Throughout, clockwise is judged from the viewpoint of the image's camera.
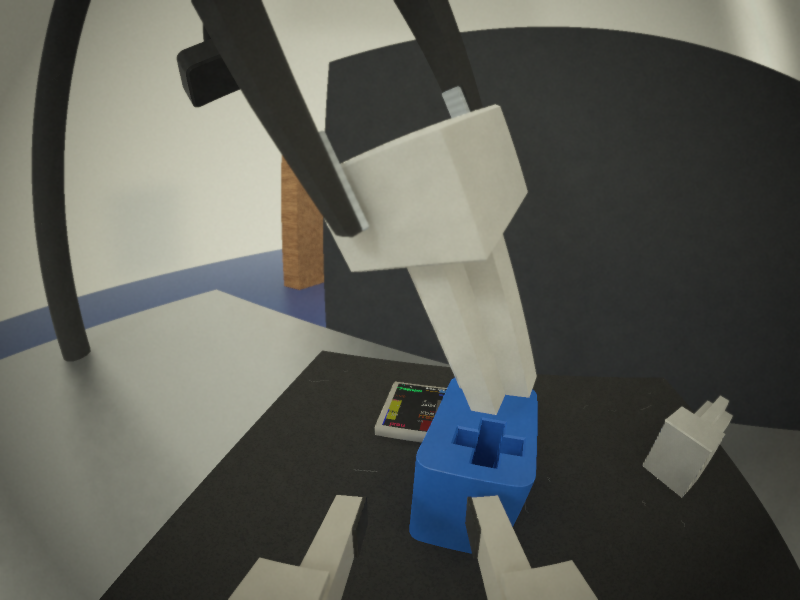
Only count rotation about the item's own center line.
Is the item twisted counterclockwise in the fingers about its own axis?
yes
